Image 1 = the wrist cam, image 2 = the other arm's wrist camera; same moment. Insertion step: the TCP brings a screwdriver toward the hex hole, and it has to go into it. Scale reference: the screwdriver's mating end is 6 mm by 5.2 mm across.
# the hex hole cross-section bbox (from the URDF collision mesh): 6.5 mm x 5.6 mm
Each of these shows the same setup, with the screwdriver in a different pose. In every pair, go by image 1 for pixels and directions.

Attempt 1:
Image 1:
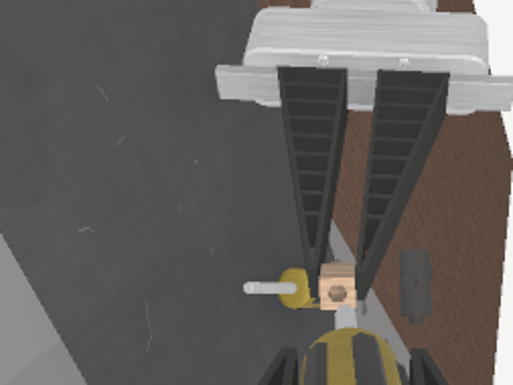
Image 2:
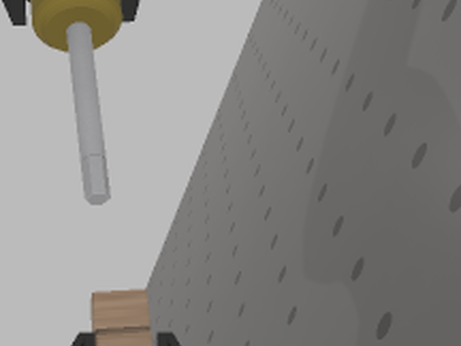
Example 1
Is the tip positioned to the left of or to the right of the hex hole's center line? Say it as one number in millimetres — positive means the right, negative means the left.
2.4

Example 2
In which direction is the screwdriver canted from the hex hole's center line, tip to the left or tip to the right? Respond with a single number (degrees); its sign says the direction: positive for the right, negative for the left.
-1

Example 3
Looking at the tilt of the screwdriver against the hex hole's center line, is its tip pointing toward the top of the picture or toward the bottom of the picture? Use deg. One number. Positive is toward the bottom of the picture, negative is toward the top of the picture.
-1

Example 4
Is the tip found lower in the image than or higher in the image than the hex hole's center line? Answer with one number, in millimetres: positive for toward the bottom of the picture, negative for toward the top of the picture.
-0.3
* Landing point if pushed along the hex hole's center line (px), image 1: [344, 292]
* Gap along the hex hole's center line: 24.5 mm

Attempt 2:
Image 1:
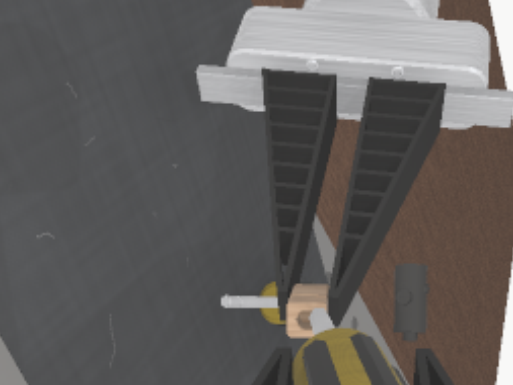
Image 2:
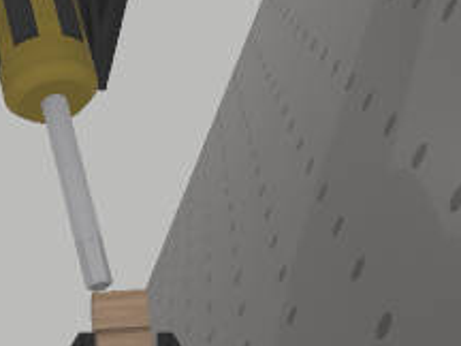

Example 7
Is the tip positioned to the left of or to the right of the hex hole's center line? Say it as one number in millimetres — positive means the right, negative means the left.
3.3

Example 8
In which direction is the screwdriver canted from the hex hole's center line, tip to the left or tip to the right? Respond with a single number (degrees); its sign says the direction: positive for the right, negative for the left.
-8

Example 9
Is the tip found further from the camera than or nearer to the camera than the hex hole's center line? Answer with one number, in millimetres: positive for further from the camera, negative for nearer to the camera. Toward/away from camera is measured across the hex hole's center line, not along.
-2.6
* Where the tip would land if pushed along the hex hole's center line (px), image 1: [319, 314]
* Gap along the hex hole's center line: 2.5 mm

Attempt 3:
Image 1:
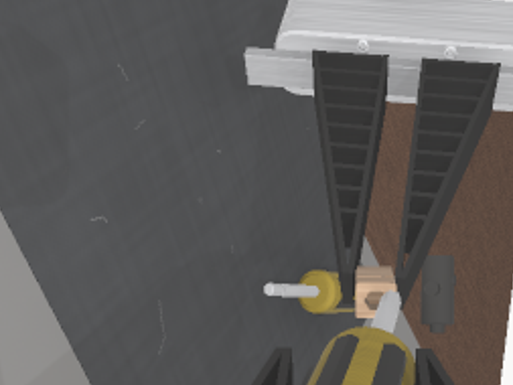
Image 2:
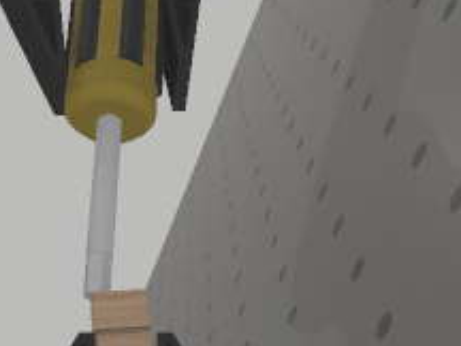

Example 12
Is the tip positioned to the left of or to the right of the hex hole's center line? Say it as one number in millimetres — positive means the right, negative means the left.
4.7

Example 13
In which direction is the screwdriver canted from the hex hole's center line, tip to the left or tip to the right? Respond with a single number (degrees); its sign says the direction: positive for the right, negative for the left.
9

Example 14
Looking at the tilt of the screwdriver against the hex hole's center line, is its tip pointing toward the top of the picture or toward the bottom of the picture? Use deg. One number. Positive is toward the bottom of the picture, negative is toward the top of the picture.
-5

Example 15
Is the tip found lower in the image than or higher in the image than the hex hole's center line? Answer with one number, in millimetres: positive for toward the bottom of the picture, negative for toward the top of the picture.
-0.7
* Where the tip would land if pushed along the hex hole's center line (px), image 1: [391, 298]
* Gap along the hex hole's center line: 0.6 mm

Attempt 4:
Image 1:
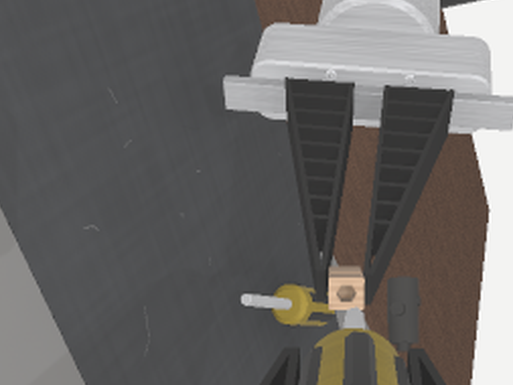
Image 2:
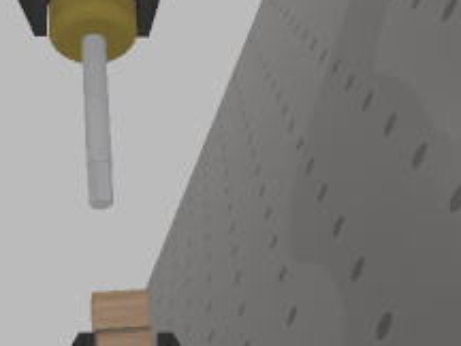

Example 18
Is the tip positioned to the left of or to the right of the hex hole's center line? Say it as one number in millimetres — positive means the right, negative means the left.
1.5

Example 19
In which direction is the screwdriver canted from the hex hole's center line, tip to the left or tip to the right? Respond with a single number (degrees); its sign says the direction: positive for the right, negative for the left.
3

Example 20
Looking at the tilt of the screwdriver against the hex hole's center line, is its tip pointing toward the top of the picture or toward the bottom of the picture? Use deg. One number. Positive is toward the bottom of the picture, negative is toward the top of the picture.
-3

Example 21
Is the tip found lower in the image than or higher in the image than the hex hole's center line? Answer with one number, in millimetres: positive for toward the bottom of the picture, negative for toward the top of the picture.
2.1
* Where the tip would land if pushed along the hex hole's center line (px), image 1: [351, 300]
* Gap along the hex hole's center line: 24.6 mm
